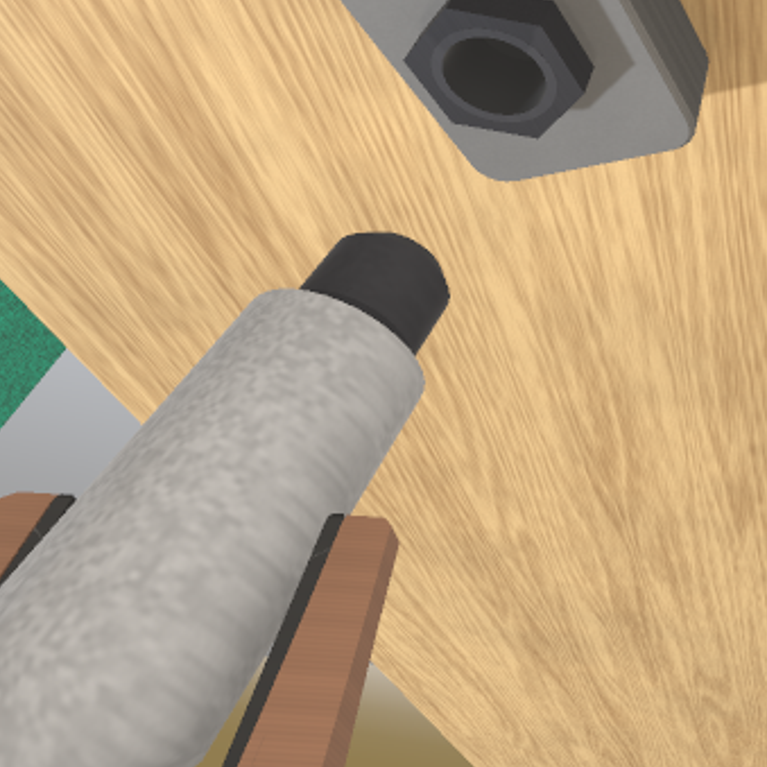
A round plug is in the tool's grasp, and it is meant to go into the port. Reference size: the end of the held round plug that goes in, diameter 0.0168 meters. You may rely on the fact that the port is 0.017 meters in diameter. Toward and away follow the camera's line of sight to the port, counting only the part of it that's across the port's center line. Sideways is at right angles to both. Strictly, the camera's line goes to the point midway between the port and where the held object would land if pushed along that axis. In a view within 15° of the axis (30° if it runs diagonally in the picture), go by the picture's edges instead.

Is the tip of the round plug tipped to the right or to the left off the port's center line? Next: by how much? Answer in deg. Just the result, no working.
9° right
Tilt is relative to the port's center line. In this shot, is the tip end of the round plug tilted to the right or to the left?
It's tilted to the right.
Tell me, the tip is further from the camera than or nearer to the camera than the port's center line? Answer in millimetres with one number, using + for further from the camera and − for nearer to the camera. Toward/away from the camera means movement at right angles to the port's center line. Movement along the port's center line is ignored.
7.3
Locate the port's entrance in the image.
(494, 77)
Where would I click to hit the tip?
(402, 261)
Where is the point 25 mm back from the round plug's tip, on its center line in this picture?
(272, 440)
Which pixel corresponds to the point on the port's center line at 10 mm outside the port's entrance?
(471, 121)
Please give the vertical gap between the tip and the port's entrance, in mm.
30.6
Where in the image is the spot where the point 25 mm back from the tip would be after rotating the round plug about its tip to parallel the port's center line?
(305, 452)
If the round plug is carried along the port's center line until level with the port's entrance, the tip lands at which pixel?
(482, 105)
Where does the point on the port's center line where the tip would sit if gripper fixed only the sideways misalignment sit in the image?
(414, 233)
